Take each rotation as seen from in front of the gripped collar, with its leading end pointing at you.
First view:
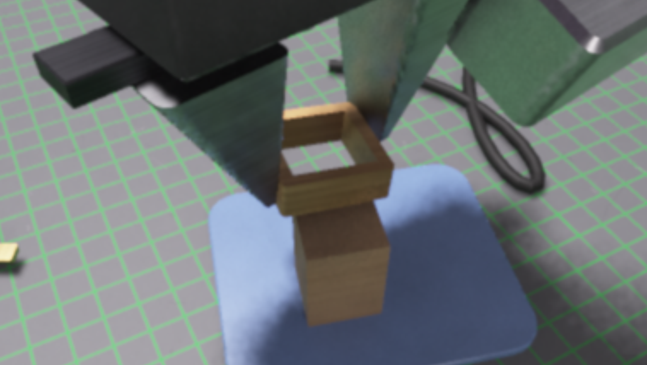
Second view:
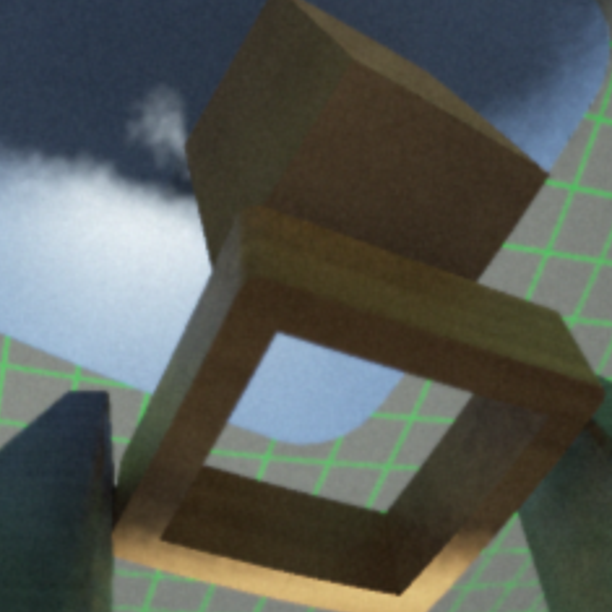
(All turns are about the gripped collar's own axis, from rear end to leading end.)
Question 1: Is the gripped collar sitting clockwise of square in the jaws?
no
